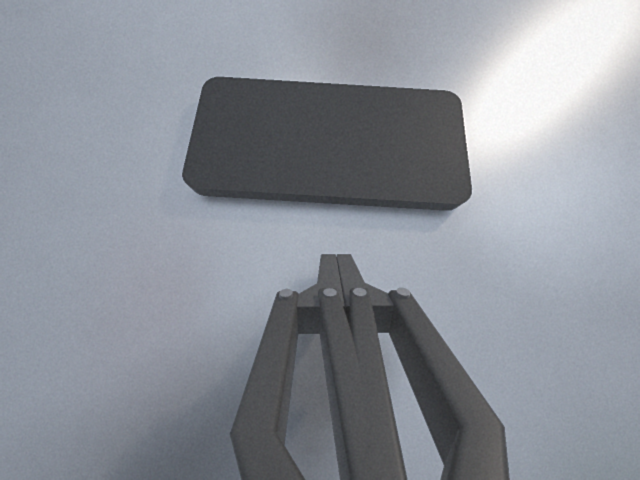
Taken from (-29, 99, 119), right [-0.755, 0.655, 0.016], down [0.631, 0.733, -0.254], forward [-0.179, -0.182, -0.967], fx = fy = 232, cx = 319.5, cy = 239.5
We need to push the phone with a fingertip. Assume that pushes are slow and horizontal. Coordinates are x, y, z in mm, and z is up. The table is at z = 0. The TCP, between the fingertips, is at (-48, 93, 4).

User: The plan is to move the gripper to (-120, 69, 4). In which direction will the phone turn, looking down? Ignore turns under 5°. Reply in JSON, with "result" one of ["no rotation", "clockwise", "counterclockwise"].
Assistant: {"result": "counterclockwise"}

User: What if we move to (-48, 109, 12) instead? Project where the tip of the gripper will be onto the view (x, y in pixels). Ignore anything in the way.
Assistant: (360, 289)

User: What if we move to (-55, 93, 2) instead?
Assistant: (345, 256)

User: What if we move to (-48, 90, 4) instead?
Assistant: (332, 261)

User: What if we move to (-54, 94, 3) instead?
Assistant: (347, 259)

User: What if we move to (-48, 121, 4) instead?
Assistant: (375, 309)
